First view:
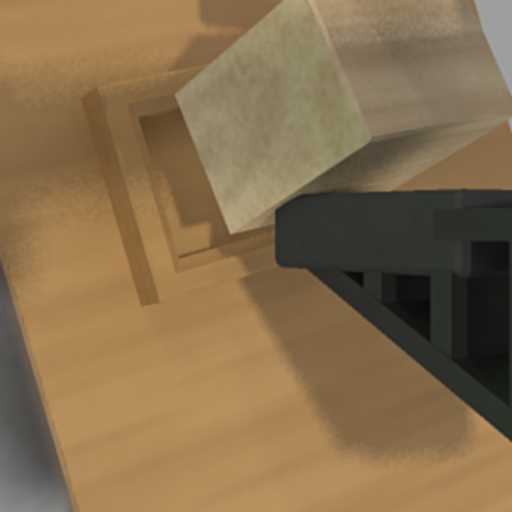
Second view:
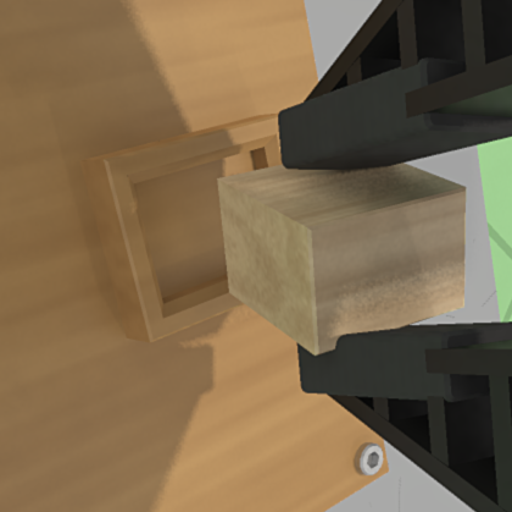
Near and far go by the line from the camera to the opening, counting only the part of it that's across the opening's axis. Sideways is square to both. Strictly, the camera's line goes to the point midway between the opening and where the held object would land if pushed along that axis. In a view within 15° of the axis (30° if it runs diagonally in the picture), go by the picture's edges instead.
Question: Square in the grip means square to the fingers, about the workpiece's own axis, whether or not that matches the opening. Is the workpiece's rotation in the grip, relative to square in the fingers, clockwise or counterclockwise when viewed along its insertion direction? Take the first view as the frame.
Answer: Counterclockwise

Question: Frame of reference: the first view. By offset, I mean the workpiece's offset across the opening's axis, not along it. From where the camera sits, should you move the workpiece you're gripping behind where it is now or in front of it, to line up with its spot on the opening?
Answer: Behind

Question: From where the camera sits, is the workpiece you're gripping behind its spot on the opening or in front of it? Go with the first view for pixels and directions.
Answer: In front

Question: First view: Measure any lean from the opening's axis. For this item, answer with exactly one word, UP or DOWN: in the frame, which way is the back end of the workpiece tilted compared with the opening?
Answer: UP

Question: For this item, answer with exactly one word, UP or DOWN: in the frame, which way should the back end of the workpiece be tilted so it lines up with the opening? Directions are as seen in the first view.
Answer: DOWN

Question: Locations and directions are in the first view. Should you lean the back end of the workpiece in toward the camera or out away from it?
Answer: toward

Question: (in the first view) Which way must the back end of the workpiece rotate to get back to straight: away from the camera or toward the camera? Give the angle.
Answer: Toward the camera, 15°
